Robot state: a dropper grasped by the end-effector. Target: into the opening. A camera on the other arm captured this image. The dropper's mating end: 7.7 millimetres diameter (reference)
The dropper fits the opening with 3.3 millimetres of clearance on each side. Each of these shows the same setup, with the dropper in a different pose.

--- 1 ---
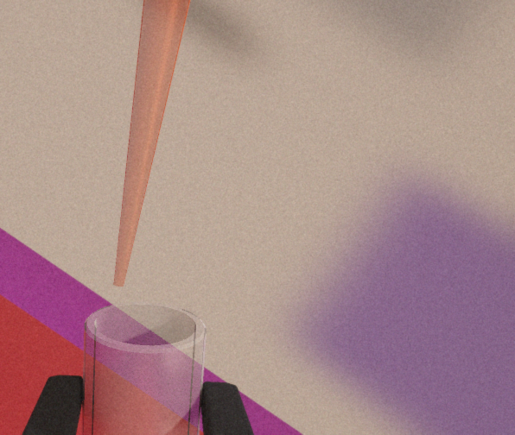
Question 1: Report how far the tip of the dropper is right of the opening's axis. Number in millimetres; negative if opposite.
-4.2
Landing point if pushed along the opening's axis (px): (118, 297)

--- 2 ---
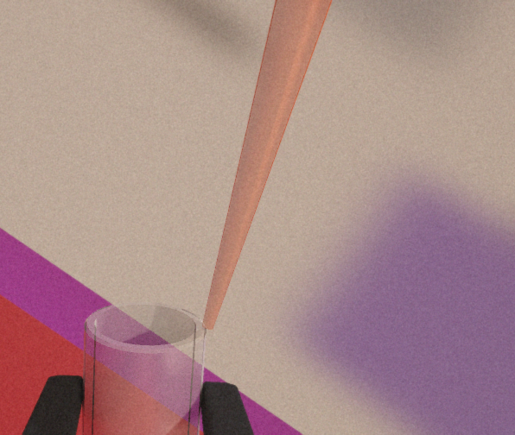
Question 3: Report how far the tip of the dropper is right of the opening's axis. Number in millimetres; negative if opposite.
8.7
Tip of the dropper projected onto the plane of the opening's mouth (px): (207, 329)

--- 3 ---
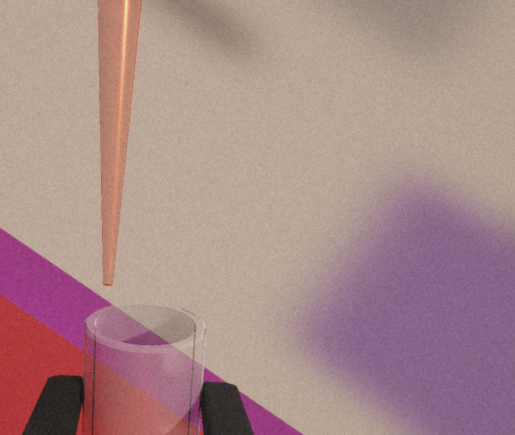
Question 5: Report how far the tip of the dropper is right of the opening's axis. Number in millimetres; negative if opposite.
-5.8
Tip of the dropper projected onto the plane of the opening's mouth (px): (107, 294)

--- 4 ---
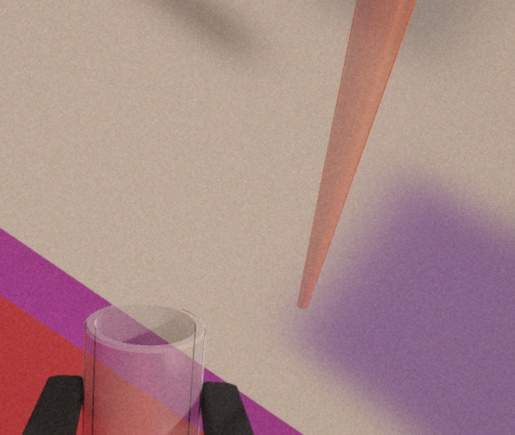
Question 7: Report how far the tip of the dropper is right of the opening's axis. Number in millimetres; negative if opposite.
22.1
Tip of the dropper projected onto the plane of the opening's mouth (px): (300, 319)

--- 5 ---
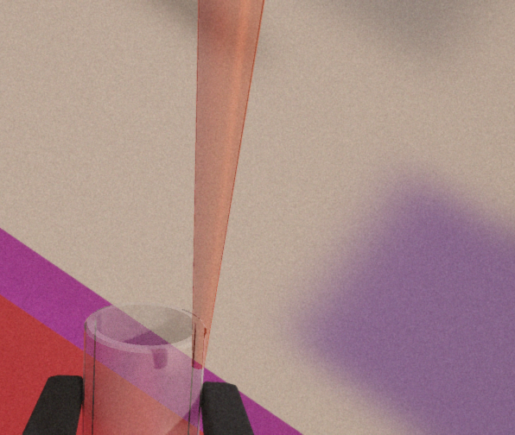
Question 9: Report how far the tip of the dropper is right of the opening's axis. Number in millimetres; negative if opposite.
7.1
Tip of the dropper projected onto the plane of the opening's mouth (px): (197, 369)

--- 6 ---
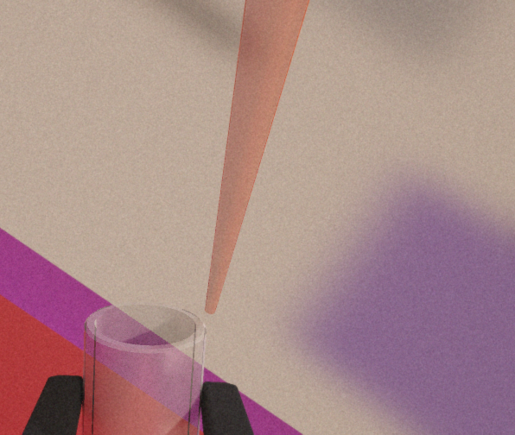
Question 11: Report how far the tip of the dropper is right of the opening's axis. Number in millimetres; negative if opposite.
9.2
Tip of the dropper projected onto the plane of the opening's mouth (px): (209, 313)

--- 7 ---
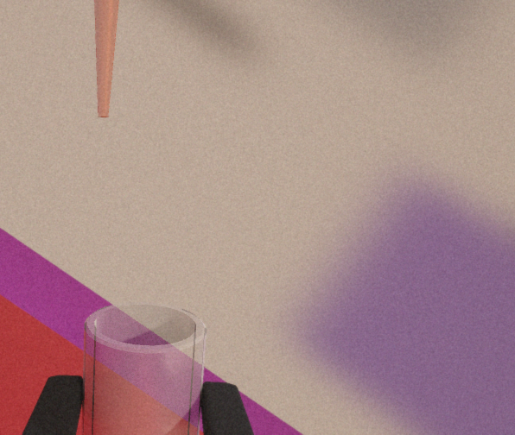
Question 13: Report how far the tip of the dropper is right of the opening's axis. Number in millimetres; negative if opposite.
-7.3
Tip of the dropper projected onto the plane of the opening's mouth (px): (97, 290)

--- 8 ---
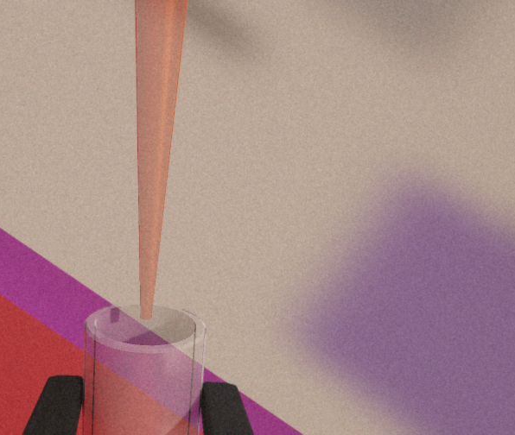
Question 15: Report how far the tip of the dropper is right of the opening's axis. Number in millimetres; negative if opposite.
0.0
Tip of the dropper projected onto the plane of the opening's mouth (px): (145, 323)
